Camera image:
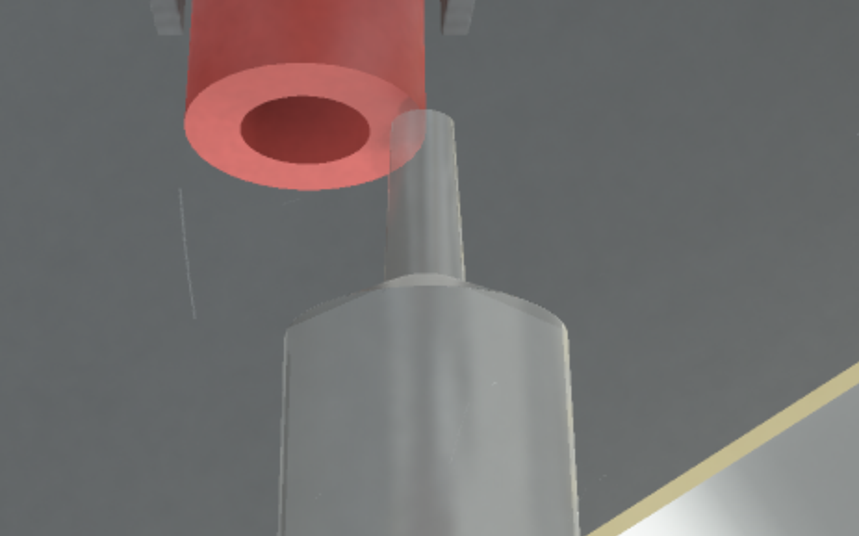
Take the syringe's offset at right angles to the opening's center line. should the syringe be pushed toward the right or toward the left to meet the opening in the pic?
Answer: toward the left
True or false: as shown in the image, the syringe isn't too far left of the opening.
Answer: True
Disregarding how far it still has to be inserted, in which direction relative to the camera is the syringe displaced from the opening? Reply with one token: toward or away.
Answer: toward
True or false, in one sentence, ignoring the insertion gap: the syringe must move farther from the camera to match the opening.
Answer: True, it must move farther from the camera.
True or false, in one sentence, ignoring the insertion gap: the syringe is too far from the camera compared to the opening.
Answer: False, it is not too far from the camera.
